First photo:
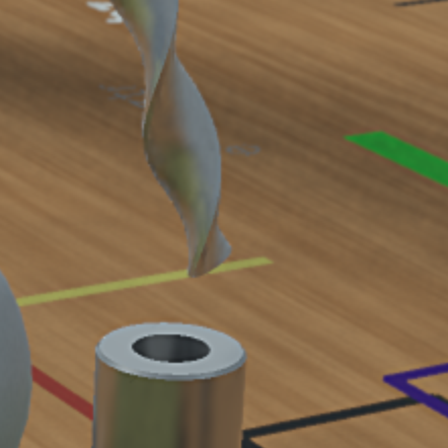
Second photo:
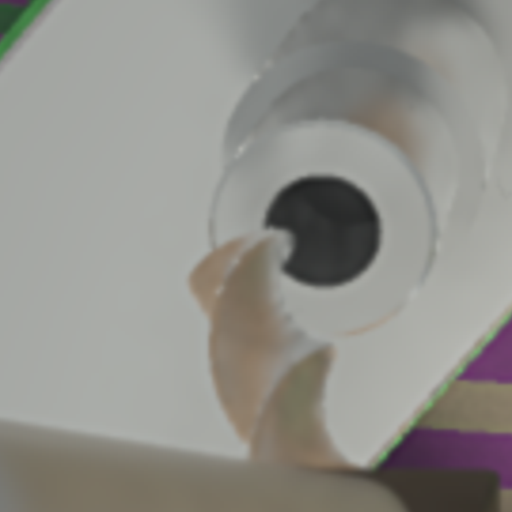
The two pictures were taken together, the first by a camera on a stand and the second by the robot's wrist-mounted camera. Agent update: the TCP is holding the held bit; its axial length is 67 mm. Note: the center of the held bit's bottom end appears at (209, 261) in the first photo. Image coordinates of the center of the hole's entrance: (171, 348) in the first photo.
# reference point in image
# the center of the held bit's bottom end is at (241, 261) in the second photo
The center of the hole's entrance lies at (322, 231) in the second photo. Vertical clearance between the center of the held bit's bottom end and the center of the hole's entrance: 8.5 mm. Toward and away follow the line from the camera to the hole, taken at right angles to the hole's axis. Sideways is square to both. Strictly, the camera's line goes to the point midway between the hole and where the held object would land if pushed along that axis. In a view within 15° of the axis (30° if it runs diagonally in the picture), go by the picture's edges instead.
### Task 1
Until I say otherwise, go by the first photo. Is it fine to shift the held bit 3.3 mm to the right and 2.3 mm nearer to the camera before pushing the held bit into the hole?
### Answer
No. That move goes the wrong way. Swing the held bit's back end 15.8° to the right and 4.3° further from the camera, pivoting on its leading end. Move the held bit 3.3 mm to the left and 2.3 mm nearer to the camera. Then slide it straight in.
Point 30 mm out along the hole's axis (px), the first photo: (186, 54)
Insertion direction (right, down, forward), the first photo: [-0.04, 0.91, 0.40]
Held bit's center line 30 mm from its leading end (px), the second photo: (307, 464)
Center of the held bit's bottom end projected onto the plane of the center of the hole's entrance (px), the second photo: (261, 227)
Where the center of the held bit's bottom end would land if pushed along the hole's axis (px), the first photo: (205, 341)
